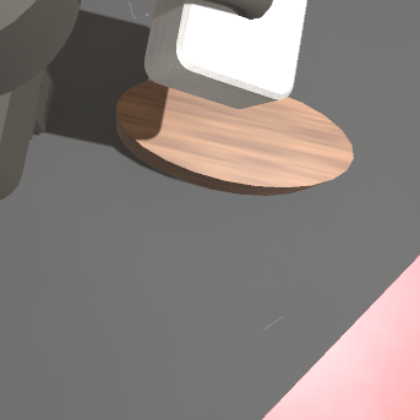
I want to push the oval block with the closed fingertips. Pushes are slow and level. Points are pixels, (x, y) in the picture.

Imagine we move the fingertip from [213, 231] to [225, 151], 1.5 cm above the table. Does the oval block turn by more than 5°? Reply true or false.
false
